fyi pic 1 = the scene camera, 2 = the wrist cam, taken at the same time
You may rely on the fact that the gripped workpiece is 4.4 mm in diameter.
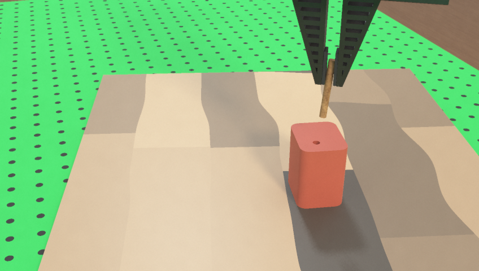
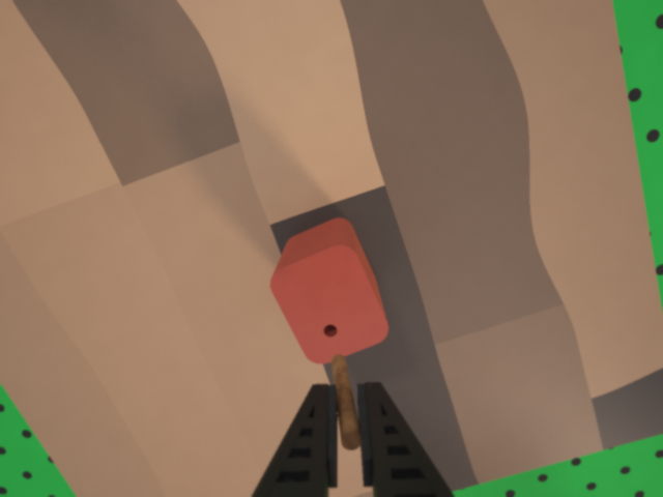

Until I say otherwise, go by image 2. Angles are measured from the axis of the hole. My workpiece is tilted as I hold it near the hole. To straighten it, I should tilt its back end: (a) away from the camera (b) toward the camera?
a
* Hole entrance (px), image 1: [316, 142]
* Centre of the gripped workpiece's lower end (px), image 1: [322, 116]
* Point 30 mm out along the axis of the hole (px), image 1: [319, 100]
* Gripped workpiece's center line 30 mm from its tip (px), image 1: [330, 71]
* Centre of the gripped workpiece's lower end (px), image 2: [338, 361]
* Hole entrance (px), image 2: [330, 330]
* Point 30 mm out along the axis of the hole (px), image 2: [328, 382]
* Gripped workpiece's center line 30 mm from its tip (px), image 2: [348, 420]
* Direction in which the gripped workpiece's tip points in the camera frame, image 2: [-0.06, -0.18, 0.98]
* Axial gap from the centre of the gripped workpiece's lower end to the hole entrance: 19 mm
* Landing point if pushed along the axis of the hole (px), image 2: [338, 331]
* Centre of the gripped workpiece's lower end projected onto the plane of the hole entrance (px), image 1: [320, 143]
